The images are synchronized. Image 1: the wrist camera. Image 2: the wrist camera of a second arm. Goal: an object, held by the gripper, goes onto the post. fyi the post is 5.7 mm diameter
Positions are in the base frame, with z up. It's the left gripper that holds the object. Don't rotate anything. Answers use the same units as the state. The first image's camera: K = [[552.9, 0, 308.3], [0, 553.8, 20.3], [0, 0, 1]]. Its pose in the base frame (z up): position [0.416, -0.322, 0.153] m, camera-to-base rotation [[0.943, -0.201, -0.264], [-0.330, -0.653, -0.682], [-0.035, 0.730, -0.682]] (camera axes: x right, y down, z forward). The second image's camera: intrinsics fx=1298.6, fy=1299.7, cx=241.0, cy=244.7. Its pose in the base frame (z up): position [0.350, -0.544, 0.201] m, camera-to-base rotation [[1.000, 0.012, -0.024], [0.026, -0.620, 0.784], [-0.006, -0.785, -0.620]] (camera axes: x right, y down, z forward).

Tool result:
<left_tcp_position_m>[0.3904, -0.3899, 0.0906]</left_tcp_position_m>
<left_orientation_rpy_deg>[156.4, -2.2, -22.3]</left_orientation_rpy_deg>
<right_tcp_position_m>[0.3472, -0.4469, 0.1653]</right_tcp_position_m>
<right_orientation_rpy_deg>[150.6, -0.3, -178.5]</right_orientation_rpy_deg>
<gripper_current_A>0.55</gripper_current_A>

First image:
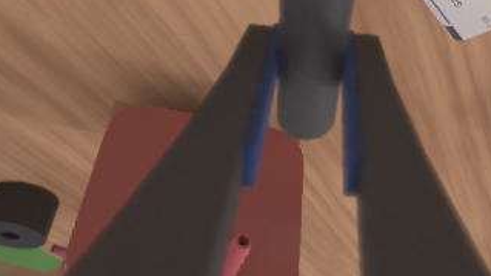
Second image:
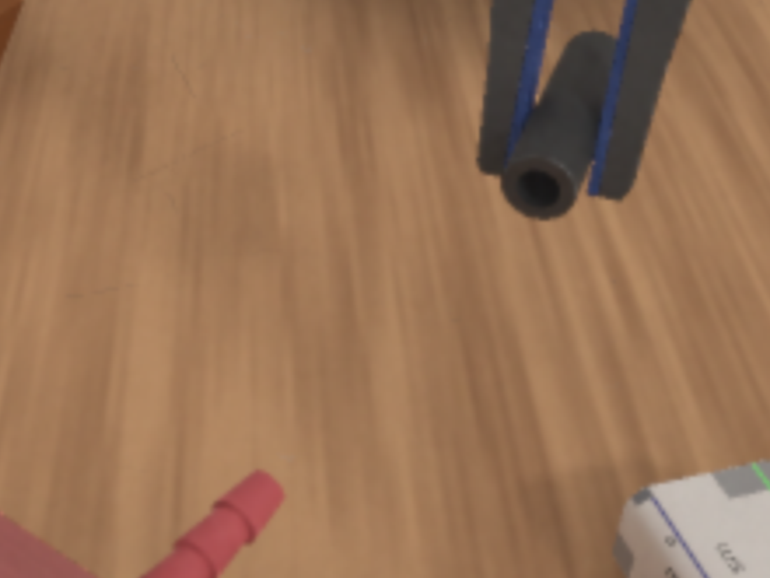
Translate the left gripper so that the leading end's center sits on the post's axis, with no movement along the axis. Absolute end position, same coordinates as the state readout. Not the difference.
[0.3916, -0.3908, 0.0895]

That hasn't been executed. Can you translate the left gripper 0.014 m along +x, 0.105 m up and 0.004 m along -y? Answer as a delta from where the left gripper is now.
[0.0140, -0.0040, 0.1050]
